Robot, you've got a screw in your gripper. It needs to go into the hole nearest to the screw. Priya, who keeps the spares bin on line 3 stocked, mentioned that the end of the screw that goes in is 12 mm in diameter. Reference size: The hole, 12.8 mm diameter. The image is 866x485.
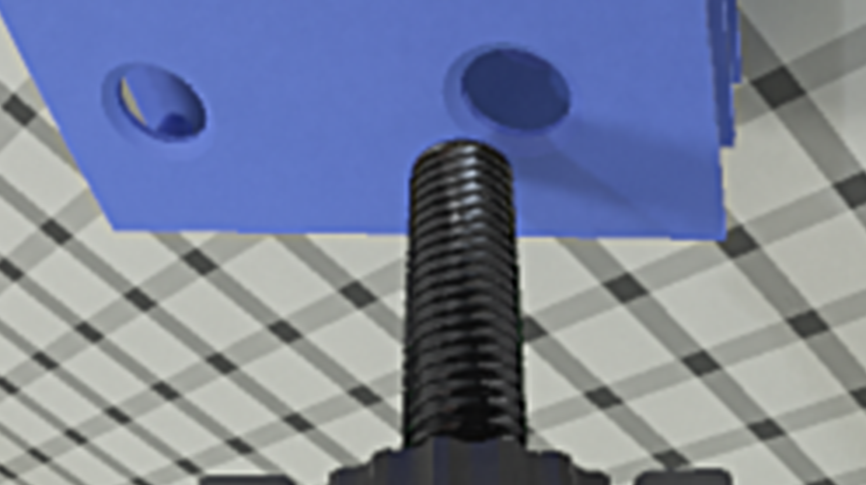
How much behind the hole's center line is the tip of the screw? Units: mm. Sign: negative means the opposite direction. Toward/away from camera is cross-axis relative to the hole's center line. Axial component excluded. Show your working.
Tip at (461, 174), hole at (513, 101)
Gap along the axis ≈ 7.5 mm
Pushed straight in, it lands at (476, 132)
Its miss has a component of 40.8 px away from the viewer
Scale that way ≈ 6.55 px/mm
Offset = 40.8 / 6.55 = 6.2 mm
Answer: 6.2
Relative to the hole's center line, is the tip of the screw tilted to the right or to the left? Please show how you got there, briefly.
Tip at (461, 174)
30 mm back along its center line: (463, 394)
If it were straight, that would be at (386, 386)
The difference has a component of 75.3 px to the right
At about 10.59 px/mm, that's 75.3 / 10.59 = 7.1 mm
Its tail end leans asin(7.1 / 30) = 14° that way, so its tip points to the left
Answer: left
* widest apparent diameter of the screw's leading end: 103 px
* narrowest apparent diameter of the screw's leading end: 75 px
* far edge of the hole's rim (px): (499, 141)
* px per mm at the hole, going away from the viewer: 6.8
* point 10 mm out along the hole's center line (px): (493, 159)
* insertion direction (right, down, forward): [0.22, -0.72, 0.66]
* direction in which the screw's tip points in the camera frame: [-0.02, -0.74, 0.67]
